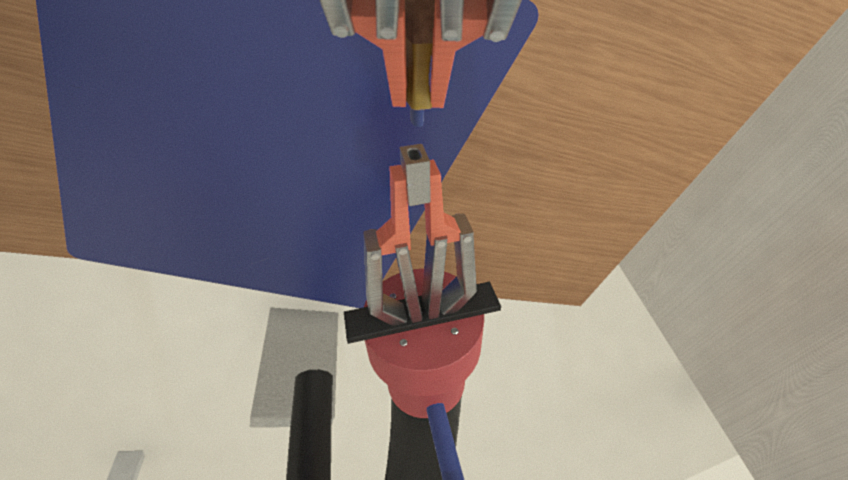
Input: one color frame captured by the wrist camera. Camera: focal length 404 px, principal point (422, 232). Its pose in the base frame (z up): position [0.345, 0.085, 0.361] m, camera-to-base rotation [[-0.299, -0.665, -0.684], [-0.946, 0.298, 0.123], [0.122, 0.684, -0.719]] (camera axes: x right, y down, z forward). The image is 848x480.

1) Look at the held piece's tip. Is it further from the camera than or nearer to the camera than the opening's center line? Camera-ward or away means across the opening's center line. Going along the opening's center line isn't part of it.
further
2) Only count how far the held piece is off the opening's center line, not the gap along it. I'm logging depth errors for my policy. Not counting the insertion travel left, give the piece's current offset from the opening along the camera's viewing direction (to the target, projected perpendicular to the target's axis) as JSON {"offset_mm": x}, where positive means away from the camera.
{"offset_mm": 4.0}
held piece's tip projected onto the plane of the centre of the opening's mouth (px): (418, 149)
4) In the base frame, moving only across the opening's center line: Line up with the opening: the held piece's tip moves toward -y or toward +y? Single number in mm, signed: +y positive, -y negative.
2.1
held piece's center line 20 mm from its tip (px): (417, 77)
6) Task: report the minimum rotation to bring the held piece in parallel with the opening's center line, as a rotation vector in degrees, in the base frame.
[-1, -3, 4]
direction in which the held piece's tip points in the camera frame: [-0.03, 0.78, 0.63]
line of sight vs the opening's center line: 58 degrees
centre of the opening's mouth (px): (414, 153)
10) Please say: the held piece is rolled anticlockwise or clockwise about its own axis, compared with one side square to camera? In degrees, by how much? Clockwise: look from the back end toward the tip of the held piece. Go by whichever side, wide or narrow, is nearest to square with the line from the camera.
17 degrees anticlockwise
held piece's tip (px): (416, 122)
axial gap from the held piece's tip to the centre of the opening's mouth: 13.7 mm
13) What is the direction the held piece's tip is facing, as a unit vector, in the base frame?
[-0.94, 0.33, 0.08]
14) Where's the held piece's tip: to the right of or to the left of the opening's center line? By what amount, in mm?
1.8 mm right
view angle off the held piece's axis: 66 degrees
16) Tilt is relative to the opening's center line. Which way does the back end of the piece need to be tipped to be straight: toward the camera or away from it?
The back end needs to be tipped toward the camera.
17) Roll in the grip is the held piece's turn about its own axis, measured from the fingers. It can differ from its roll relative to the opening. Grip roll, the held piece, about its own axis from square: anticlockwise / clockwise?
anticlockwise
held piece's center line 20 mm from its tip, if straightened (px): (414, 78)
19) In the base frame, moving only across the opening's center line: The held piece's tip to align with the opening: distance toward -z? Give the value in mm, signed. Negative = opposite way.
-3.9
